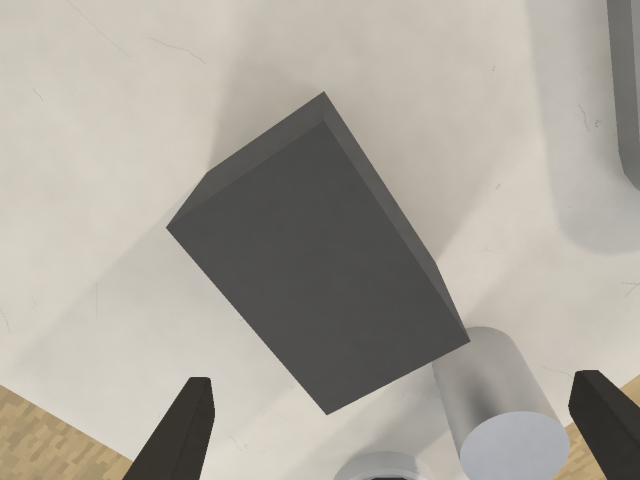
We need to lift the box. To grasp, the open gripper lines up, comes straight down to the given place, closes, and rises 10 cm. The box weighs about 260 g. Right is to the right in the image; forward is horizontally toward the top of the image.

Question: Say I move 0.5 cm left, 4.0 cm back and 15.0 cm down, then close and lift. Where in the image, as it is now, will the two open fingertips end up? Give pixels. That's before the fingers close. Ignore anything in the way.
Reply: (260, 274) and (435, 271)

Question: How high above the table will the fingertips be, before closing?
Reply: 4.0 cm

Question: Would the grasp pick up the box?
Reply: No

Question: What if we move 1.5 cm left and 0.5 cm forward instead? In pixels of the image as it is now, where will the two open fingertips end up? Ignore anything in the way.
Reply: (158, 380) and (521, 374)

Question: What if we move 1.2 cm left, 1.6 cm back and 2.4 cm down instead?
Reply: (195, 382) and (495, 377)

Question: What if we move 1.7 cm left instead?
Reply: (153, 395) and (511, 389)

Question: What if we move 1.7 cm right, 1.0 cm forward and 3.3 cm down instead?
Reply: (279, 306) and (585, 300)

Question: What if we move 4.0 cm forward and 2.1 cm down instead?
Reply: (215, 240) and (566, 232)

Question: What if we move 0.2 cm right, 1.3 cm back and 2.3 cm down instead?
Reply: (235, 378) and (539, 372)
